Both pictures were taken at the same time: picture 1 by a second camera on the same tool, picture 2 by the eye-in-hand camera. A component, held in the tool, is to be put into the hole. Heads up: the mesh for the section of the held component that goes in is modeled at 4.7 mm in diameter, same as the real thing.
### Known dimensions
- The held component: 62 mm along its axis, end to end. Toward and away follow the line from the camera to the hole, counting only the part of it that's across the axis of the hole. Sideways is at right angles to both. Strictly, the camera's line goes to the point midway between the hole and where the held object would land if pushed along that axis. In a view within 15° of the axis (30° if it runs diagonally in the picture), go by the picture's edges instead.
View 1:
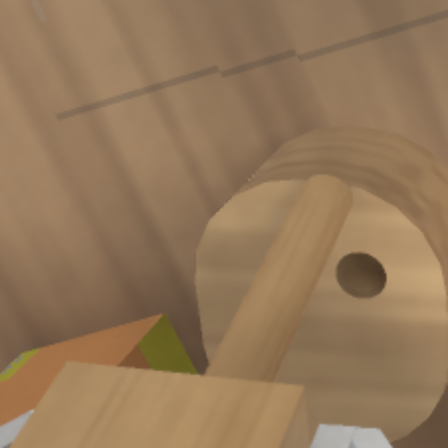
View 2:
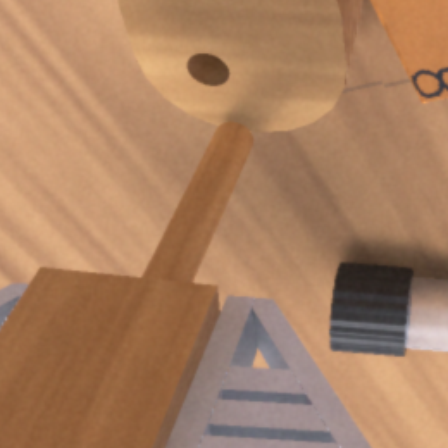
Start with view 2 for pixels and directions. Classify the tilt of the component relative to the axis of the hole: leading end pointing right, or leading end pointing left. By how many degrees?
right, 5 degrees
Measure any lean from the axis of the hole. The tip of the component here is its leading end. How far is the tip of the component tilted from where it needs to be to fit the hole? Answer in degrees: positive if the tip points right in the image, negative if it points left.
+5°
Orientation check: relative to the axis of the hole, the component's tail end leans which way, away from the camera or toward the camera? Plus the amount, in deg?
toward, 10 degrees
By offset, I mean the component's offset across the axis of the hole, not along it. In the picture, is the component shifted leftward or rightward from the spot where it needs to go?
It's shifted rightward.
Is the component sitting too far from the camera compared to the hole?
Yes
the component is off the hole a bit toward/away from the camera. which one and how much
away, 7.4 mm
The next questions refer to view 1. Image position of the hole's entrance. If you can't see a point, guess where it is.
[361, 275]
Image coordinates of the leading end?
[328, 193]
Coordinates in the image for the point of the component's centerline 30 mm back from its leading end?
[222, 413]
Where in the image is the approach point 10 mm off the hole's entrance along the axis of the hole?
[332, 322]
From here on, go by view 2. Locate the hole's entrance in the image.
[208, 69]
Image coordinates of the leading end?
[235, 136]
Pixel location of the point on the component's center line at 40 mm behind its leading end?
[119, 381]
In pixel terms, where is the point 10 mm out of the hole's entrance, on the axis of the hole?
[186, 129]
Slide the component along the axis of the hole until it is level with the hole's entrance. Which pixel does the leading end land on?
[238, 126]
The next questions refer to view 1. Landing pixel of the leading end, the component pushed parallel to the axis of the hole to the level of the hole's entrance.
[333, 187]
